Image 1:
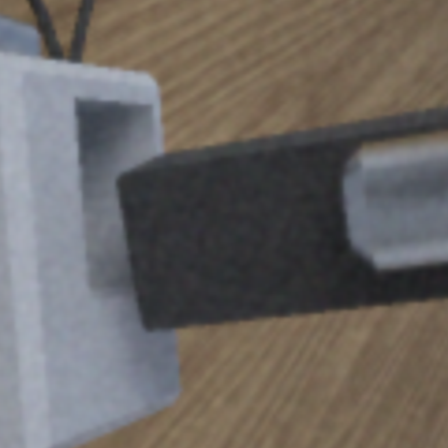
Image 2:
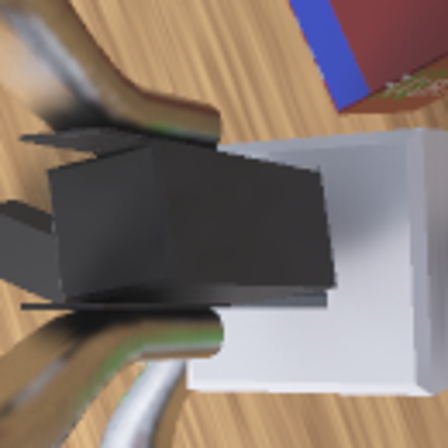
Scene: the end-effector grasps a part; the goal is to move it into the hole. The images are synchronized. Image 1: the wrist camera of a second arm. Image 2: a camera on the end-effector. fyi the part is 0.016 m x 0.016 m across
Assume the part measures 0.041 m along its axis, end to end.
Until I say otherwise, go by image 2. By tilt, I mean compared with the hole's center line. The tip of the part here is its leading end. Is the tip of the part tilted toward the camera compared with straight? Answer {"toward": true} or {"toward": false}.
{"toward": true}
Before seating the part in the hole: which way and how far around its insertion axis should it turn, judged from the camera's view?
clockwise 8.3°
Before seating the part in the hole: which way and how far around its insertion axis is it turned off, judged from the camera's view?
counterclockwise 8.3°
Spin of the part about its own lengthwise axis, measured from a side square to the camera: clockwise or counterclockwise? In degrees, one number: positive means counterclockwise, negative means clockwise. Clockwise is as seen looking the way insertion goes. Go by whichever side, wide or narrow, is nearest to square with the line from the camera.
15.1
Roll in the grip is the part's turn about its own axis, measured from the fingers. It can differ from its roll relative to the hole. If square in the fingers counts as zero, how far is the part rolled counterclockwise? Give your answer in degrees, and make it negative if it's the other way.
8.3
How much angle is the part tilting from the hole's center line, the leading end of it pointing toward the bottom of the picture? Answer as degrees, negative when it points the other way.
5.6
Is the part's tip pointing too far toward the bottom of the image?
Yes
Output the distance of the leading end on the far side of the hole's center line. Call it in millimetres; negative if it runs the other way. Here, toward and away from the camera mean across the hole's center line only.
-5
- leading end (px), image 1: x=148, y=240
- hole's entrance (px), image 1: x=123, y=197
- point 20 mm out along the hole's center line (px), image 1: x=310, y=181
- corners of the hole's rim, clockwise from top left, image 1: x=74, y=97, x=153, y=104, x=166, y=285, x=89, y=302
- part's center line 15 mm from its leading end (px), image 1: x=291, y=220
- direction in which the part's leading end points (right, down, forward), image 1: [-0.91, 0.10, 0.41]
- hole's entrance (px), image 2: x=258, y=238
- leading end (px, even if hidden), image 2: x=280, y=240
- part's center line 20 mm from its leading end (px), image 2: x=204, y=233
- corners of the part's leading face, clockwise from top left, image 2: x=229, y=199, x=319, y=179, x=333, y=283, x=243, y=299
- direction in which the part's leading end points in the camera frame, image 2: [0.53, 0.00, 0.85]
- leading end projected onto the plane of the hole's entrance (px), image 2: x=288, y=239
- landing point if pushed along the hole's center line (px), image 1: x=125, y=241
